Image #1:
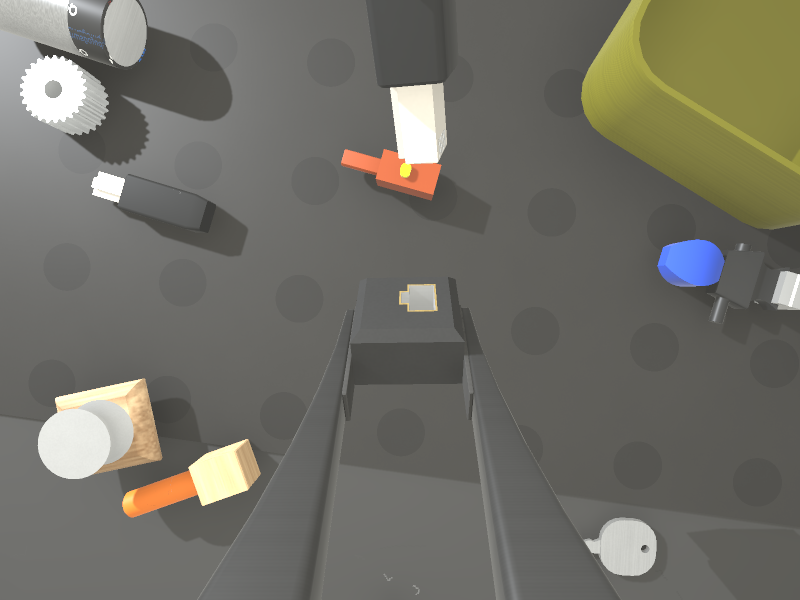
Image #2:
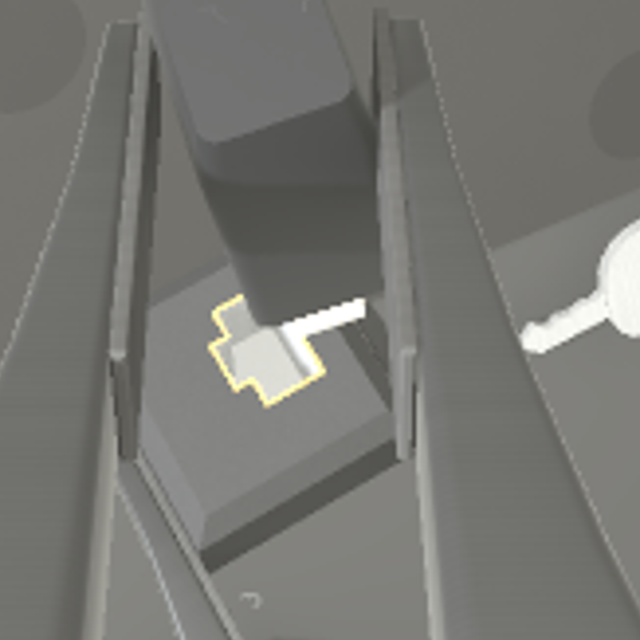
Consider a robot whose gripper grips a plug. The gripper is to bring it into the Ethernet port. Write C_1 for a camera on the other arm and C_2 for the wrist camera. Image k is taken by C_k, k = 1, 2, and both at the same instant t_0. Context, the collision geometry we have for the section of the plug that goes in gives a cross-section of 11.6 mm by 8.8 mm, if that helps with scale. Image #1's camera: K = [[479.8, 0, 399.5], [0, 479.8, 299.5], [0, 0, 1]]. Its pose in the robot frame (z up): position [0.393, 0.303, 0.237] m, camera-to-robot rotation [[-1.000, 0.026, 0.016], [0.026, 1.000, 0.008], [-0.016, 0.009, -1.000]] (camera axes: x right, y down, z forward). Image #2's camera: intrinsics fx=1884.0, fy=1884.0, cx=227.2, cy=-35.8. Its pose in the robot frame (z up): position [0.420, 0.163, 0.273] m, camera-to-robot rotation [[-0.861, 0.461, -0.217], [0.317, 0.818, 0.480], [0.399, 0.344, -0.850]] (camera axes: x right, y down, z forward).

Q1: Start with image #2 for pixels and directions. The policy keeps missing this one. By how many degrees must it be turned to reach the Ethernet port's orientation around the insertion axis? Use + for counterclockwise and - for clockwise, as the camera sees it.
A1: 12.6°

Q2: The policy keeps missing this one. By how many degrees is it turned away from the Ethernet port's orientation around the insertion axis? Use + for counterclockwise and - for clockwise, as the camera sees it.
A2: -12.6°

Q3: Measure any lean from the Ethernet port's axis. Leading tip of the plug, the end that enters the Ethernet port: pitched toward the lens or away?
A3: Away

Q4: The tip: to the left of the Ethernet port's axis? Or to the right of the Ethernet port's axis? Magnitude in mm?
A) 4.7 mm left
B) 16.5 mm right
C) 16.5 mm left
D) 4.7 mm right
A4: D

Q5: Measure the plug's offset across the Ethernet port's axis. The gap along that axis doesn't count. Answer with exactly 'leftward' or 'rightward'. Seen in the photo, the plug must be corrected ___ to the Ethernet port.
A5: leftward

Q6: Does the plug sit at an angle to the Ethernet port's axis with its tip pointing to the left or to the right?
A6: Right

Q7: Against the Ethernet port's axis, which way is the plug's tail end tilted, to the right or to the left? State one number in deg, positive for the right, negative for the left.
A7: -4.8

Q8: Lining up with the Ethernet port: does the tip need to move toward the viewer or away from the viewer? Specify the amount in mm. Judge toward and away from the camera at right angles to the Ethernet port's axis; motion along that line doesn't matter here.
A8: 6.3 mm away

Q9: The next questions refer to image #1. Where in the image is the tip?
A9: (427, 154)

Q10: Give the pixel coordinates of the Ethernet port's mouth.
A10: (421, 297)

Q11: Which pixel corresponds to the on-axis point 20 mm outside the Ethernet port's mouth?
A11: (421, 230)

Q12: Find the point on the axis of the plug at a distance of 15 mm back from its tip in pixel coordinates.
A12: (420, 76)

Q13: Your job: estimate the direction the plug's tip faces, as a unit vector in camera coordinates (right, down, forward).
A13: [0.12, 0.82, 0.56]

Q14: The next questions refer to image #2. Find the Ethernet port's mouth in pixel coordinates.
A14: (268, 342)

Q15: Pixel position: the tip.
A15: (312, 270)

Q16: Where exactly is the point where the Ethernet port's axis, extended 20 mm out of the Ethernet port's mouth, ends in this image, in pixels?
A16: (264, 283)

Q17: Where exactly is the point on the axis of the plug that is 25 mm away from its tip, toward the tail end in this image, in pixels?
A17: (287, 178)

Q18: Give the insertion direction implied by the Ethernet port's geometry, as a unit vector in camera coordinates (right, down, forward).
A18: [0.04, 0.48, 0.88]

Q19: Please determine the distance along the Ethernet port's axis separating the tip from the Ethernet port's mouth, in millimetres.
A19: 41.4

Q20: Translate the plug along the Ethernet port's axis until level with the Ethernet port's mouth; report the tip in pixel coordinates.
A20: (311, 394)

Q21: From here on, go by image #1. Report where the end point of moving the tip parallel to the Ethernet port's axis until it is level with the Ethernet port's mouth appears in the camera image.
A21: (426, 314)

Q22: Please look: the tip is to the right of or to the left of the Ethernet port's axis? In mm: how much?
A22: 1.3 mm right
